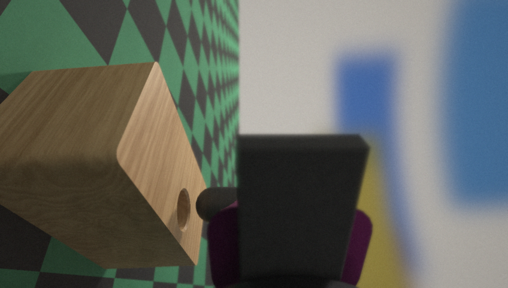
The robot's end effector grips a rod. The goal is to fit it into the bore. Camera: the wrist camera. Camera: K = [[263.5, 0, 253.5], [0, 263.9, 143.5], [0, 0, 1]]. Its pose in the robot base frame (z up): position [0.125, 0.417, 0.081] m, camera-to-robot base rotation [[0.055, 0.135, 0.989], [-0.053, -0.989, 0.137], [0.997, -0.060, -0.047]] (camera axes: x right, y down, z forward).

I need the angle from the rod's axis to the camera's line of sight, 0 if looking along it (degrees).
78.0°
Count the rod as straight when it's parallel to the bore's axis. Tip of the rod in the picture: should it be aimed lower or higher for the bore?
lower
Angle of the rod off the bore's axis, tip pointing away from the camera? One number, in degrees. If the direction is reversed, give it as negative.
-3.4
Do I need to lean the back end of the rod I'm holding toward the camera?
Yes.
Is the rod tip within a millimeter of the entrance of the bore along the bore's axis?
no
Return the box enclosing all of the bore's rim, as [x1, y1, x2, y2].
[177, 190, 189, 229]
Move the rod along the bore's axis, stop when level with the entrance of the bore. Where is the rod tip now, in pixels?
(185, 205)
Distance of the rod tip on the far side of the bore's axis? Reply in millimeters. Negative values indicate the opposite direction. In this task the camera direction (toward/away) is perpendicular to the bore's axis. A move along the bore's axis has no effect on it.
1.3
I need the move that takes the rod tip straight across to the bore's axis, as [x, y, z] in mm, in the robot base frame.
[-1.5, -1.6, 0.0]
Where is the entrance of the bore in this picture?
(184, 209)
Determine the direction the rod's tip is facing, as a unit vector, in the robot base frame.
[-0.06, 0.05, -1.00]
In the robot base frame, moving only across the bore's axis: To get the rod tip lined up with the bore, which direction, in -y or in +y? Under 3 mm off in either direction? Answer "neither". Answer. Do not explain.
neither
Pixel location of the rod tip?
(196, 204)
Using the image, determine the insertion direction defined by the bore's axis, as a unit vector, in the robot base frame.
[0.00, 0.00, -1.00]
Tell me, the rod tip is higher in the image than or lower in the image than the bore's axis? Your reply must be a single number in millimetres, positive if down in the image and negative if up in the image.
-1.8
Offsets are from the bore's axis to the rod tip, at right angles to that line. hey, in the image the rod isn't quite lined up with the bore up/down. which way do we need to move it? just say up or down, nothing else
down
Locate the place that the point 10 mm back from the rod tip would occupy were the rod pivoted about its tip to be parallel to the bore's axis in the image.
(219, 203)
